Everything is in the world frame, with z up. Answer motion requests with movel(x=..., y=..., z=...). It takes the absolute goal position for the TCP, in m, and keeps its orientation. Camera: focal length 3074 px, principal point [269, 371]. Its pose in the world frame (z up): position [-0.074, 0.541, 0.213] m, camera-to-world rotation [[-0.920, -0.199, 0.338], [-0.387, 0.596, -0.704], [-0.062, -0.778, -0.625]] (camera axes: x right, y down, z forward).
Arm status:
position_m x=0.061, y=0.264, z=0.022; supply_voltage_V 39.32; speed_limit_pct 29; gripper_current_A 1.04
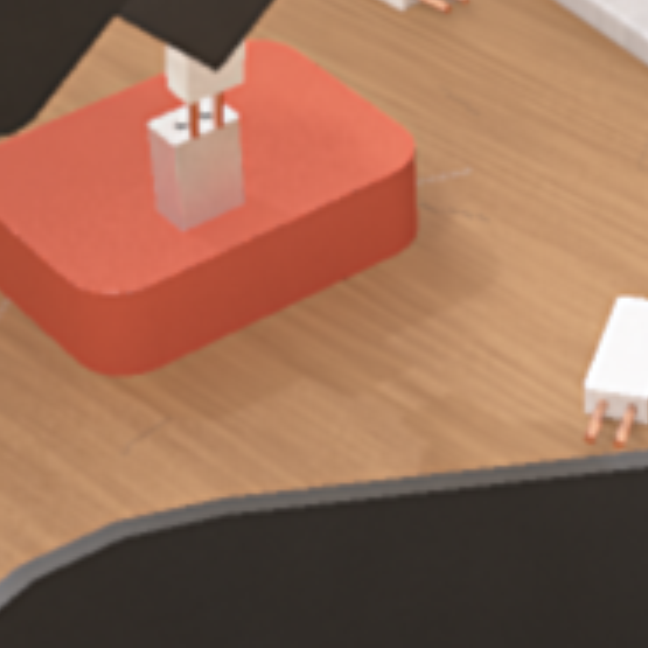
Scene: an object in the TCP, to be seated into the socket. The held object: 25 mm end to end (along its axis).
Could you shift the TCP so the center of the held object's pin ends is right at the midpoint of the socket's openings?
movel(x=0.064, y=0.262, z=0.022)
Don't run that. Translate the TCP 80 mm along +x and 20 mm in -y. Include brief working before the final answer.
Now at x=0.061, y=0.264, z=0.022
Move by x=0.080, y=-0.020, z=0.000
x: 0.061 + 0.080 = 0.141
y: 0.264 - 0.020 = 0.244
z: 0.022 + 0.000 = 0.022
Answer: movel(x=0.141, y=0.244, z=0.022)
